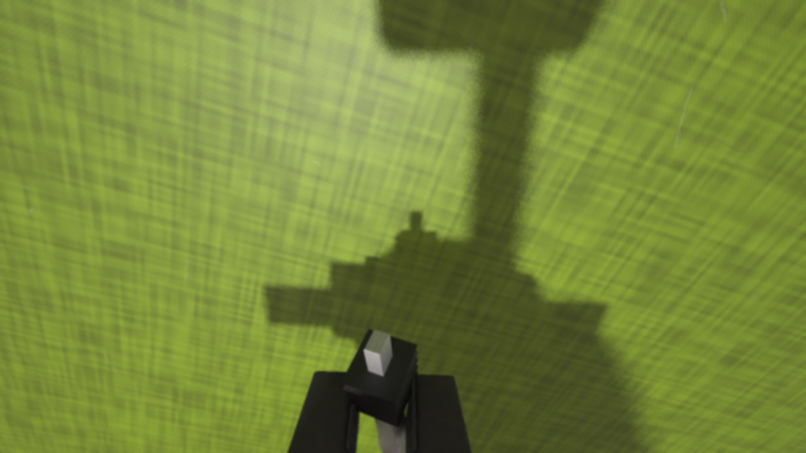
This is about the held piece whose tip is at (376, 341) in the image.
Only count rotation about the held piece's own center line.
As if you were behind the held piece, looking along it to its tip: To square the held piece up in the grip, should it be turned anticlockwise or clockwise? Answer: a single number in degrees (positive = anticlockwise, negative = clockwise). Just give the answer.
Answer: -20.8
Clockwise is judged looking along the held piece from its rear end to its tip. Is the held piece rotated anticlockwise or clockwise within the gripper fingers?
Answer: Anticlockwise
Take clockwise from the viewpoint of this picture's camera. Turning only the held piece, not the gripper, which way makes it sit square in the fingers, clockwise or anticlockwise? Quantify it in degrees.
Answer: Anticlockwise, 20.8°
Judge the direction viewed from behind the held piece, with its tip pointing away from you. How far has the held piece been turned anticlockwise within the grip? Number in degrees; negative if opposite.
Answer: 20.8
